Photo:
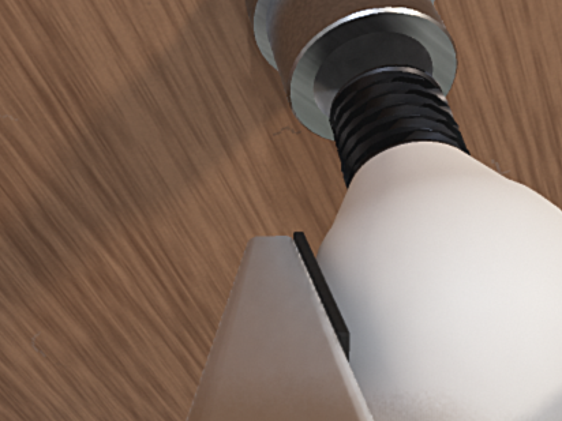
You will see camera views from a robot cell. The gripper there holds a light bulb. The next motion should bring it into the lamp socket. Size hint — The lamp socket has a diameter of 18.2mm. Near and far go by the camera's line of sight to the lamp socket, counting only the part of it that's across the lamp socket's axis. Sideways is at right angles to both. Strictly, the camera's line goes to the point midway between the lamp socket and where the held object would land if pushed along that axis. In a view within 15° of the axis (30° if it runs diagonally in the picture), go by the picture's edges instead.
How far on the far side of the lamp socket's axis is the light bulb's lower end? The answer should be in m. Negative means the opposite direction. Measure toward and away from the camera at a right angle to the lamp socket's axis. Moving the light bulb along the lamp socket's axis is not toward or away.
-0.0003
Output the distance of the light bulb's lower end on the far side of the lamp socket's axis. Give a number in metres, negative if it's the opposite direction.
-0.0003
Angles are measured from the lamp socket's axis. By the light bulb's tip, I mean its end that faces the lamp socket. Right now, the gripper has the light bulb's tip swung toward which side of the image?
Right
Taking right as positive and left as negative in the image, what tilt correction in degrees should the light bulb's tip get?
-4°
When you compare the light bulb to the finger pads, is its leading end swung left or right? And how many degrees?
0 degrees
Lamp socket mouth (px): [372, 80]
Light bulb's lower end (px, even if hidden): [385, 106]
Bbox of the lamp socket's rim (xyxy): [313, 31, 432, 126]
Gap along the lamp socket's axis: 0.0066 m
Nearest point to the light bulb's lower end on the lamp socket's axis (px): [385, 108]
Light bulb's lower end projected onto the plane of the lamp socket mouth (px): [373, 78]
